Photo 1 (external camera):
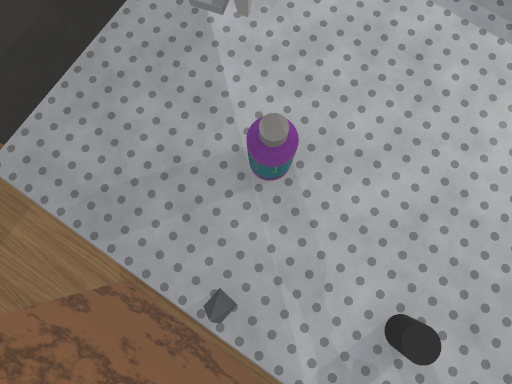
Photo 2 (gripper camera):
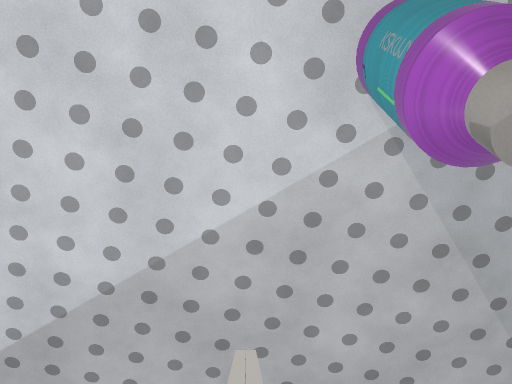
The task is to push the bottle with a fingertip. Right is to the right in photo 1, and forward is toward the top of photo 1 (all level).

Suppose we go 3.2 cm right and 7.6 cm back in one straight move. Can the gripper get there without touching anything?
Yes.
